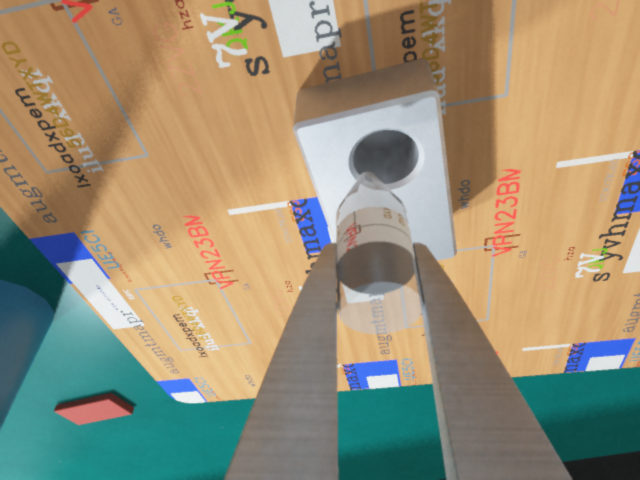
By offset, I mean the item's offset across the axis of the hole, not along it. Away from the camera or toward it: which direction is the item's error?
Toward the camera.

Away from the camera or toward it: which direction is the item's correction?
Away from the camera.

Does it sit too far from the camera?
No.

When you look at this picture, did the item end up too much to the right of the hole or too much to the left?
left

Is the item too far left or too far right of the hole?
left

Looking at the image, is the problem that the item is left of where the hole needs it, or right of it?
It's left of it.
